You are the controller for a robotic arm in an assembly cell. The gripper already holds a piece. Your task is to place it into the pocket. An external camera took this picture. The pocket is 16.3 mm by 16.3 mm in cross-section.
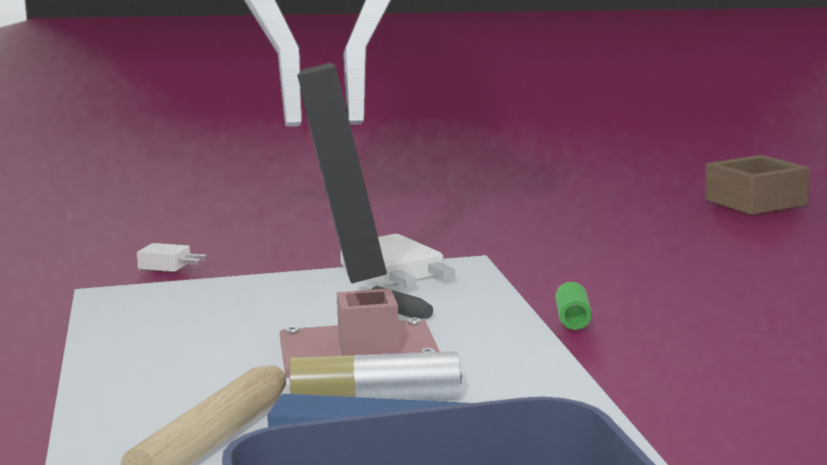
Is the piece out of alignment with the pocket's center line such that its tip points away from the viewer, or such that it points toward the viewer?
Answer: toward
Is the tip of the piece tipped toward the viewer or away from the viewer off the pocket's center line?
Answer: toward
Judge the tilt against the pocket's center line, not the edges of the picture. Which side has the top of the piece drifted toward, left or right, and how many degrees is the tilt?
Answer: Left, 12°
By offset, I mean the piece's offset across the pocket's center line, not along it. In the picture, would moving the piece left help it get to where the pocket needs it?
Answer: Yes
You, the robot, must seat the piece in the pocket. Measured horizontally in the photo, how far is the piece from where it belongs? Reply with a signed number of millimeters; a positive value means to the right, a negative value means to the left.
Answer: +0.7 mm
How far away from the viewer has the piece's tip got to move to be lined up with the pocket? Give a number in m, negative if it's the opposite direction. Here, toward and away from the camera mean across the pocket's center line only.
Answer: +0.0060
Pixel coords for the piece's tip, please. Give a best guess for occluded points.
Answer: (367, 275)
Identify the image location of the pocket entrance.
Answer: (366, 298)
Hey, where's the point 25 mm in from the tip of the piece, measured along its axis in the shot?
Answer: (352, 217)
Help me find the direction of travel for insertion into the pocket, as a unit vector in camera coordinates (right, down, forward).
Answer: [0.04, 0.97, 0.24]
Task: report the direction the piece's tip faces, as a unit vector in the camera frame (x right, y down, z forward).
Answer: [0.24, 0.95, 0.18]
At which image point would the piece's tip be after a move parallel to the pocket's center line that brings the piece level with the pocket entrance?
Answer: (368, 303)
